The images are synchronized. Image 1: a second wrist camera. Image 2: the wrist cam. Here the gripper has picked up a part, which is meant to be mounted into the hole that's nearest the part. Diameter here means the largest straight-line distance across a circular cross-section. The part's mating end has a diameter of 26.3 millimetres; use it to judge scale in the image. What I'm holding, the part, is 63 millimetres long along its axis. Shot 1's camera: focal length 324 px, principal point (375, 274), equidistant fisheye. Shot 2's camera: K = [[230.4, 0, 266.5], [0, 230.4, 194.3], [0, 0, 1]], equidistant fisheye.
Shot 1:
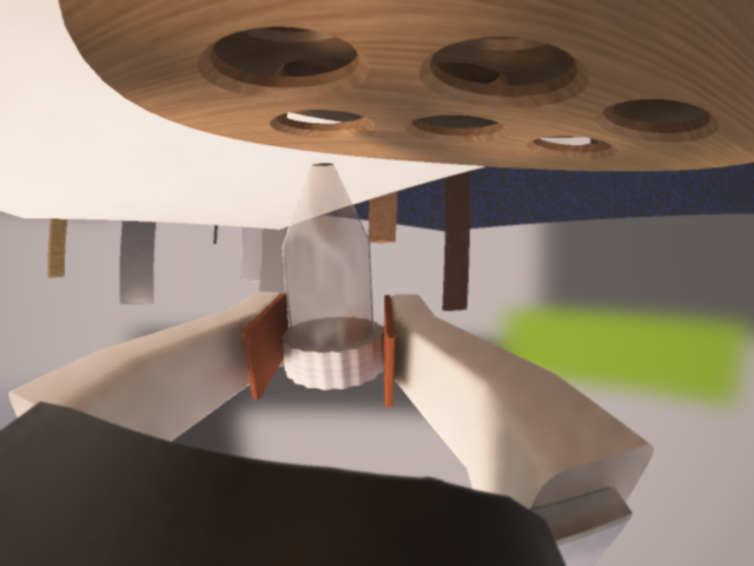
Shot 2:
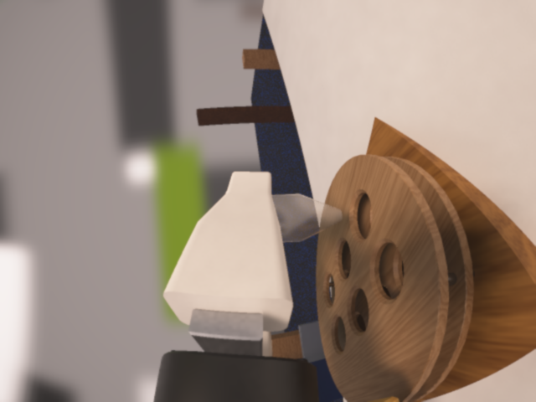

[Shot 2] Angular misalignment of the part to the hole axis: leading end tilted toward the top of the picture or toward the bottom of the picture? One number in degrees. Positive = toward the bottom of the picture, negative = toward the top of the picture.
-3
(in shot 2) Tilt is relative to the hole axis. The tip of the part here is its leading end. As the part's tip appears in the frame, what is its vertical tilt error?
Tip tilted up
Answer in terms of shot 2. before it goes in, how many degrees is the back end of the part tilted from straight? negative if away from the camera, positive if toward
-3°
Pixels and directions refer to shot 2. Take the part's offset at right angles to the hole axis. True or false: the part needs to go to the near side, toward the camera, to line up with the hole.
True
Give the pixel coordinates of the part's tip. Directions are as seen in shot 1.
(322, 164)
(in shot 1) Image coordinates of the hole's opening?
(322, 125)
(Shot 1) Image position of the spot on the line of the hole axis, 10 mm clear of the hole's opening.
(320, 158)
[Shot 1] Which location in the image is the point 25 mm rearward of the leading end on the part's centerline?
(326, 248)
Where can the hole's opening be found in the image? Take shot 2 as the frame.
(359, 216)
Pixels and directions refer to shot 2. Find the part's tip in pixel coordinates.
(340, 215)
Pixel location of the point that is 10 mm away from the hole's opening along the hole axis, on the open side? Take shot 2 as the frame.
(343, 216)
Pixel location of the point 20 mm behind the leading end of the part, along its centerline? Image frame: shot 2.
(306, 217)
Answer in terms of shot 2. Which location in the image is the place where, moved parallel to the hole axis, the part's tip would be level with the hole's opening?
(358, 215)
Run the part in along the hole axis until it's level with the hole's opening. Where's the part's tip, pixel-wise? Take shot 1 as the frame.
(324, 126)
